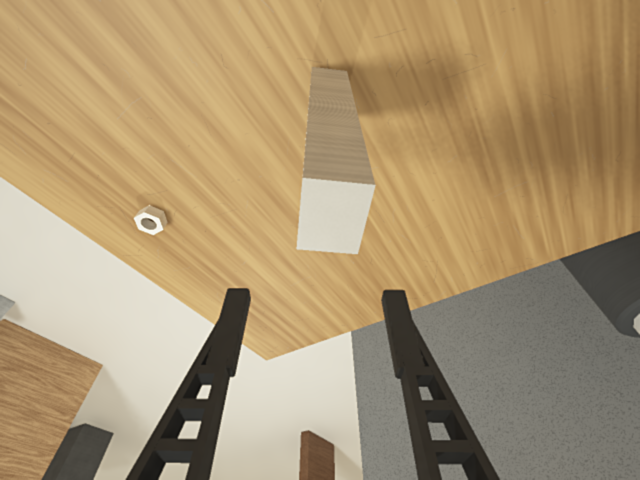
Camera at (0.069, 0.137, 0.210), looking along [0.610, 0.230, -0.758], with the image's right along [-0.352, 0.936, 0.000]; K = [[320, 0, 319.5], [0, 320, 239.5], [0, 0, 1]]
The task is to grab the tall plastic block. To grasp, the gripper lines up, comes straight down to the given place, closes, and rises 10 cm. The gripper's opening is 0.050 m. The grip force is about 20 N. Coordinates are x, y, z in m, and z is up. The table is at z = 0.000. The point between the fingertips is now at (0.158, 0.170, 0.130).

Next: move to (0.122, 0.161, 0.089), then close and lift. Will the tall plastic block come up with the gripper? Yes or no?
Yes
